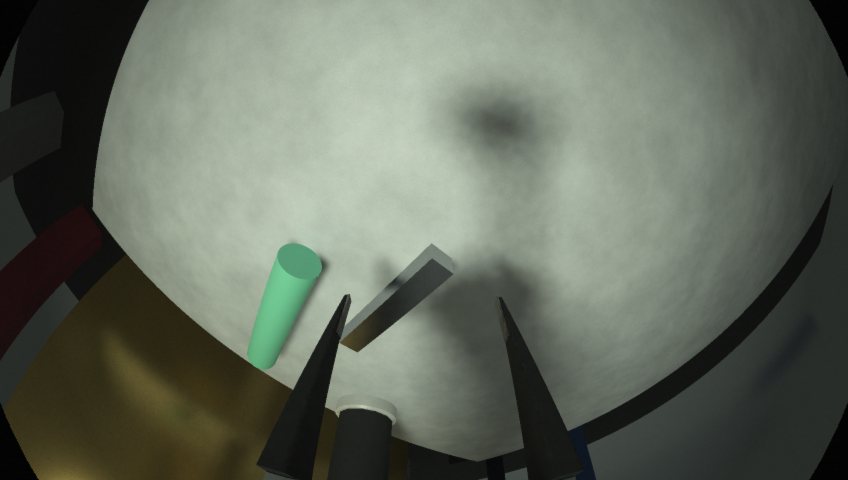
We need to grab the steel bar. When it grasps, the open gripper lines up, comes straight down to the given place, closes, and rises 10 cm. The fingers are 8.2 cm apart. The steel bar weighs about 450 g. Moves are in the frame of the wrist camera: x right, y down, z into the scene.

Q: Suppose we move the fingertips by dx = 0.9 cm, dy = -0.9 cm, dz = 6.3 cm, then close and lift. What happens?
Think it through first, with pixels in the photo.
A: Open fingertips: (381, 271) and (486, 272)
Their height above the table: 1.0 cm
Way in: clear.
The fingers overlap it by 1.0 cm from their tips.
Width at the pads: 3.4 cm
Once gripped, the pads press on it about 25° from head-on.
Weight: about 450 g
Center of mass: (389, 305), 5.0 cm horizontally from the middle of where it's gripped
That's more twist than the pads can resist.
Answer: It swings in the fingers, since they grip too far from its center of mass.

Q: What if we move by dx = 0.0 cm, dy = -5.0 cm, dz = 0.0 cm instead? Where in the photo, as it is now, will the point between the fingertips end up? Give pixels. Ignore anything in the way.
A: (423, 208)

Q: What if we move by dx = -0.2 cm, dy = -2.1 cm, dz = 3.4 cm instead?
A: (419, 258)

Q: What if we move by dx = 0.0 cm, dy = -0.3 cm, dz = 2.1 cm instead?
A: (423, 287)

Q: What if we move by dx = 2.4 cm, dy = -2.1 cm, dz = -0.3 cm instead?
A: (467, 263)
